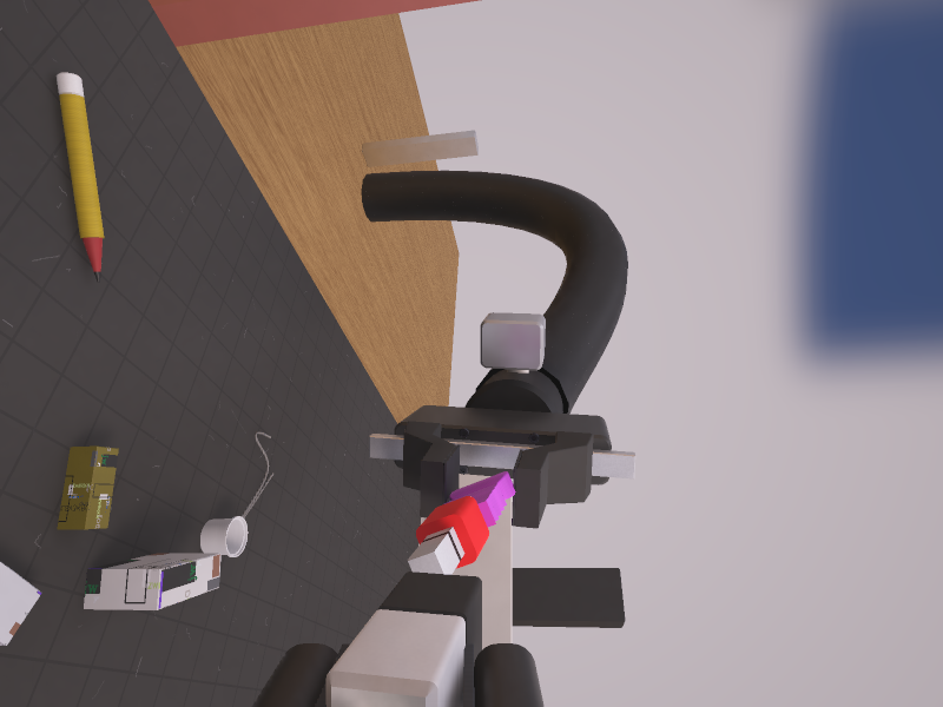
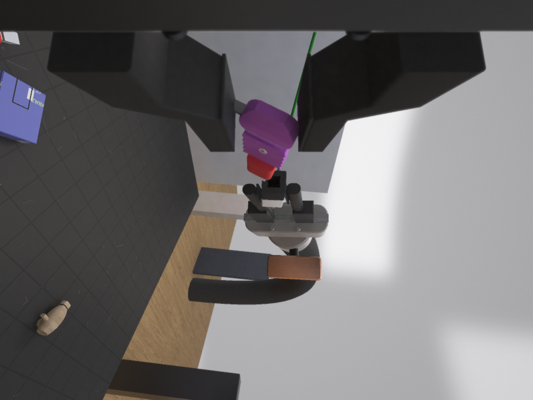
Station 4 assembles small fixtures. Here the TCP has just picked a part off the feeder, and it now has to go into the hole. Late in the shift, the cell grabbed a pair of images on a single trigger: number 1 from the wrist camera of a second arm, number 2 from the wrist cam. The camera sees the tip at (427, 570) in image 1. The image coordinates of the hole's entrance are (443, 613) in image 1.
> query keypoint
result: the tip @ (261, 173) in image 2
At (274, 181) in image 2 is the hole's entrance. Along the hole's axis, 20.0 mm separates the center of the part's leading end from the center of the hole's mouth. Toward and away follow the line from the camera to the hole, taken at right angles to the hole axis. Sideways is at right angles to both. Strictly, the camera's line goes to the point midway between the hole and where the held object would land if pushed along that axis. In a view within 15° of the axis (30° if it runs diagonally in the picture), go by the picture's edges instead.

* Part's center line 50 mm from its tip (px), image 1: (472, 508)
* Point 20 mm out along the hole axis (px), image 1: (460, 579)
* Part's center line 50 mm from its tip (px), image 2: (266, 142)
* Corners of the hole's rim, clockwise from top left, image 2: (268, 175), (280, 176), (279, 187), (267, 187)
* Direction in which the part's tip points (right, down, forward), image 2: [-0.07, 0.19, 0.98]
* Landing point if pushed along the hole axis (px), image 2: (261, 183)
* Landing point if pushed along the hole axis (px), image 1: (405, 602)

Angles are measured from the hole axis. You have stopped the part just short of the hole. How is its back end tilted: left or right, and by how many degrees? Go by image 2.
Right, 4°

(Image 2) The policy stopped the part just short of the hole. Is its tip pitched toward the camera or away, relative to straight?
Its tip is pitched away from the camera.

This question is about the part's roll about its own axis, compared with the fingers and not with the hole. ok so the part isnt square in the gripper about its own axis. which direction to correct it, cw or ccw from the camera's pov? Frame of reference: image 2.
ccw

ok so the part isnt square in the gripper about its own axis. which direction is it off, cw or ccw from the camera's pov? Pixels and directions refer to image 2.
cw

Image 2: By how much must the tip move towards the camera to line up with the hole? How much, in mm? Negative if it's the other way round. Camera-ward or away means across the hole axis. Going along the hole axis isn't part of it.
-1.7

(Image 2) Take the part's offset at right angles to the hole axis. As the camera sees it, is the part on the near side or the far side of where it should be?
the near side

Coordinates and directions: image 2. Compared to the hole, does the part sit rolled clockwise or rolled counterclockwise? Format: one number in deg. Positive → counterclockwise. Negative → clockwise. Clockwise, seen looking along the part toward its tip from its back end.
-23

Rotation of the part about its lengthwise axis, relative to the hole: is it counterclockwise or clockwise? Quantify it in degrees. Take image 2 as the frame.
Clockwise, 23 deg

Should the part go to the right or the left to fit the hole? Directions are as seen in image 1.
It should go to the right.

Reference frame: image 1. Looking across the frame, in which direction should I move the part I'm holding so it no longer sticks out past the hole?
To the right.

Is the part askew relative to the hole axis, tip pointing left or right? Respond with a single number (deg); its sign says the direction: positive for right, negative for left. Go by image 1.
-1
